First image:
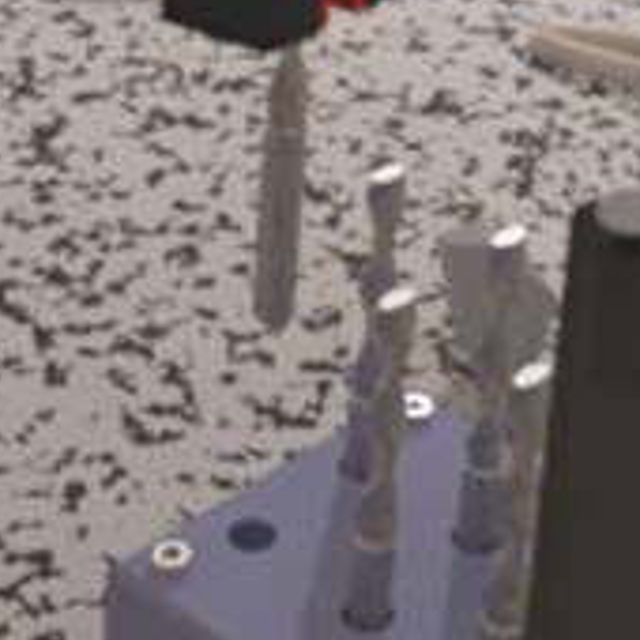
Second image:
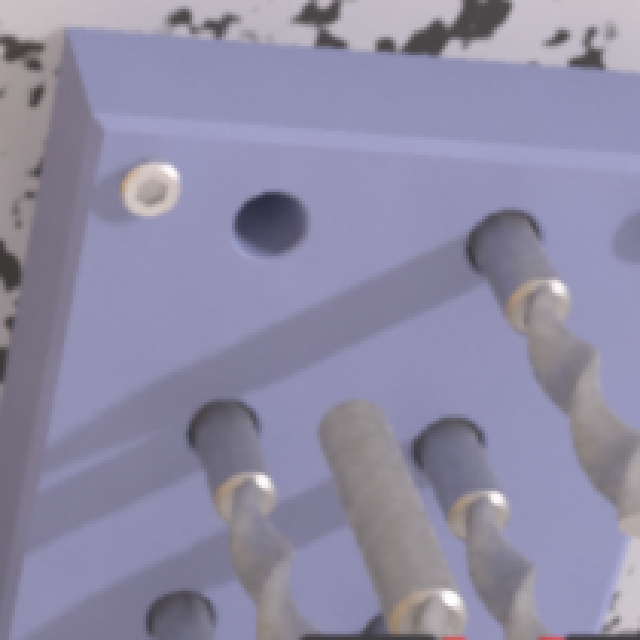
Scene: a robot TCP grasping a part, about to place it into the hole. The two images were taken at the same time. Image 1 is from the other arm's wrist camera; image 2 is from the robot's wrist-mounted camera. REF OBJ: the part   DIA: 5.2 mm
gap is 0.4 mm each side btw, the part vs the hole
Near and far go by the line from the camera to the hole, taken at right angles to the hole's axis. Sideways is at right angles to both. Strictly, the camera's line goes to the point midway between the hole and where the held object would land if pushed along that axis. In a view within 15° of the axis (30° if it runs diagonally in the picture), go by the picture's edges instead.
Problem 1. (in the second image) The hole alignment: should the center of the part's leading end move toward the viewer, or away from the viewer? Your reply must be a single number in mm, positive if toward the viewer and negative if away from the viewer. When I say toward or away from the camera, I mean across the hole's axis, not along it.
0.6
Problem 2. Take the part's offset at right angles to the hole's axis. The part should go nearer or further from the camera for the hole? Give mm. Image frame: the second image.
Nearer, 0.6 mm.
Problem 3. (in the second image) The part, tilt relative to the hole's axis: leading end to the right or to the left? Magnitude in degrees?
0 degrees
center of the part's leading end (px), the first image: [272, 315]
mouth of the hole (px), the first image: [252, 534]
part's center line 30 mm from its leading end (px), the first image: [288, 91]
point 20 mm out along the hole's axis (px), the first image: [261, 399]
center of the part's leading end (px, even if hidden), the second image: [351, 426]
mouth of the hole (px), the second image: [269, 226]
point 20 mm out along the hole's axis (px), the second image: [315, 343]
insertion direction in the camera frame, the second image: [0.00, -0.55, 0.83]
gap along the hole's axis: 31.8 mm
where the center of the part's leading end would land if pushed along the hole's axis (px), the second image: [274, 231]
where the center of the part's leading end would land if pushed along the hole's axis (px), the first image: [257, 534]
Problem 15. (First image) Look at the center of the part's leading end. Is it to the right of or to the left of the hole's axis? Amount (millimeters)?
right, 0.7 mm
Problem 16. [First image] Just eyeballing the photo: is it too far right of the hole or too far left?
It's too far right.
